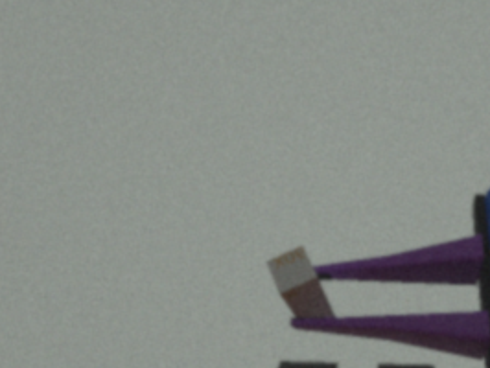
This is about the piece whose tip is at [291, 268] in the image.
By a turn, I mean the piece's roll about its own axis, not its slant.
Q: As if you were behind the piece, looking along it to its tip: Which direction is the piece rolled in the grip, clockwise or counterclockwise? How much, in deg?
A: clockwise, 27 deg
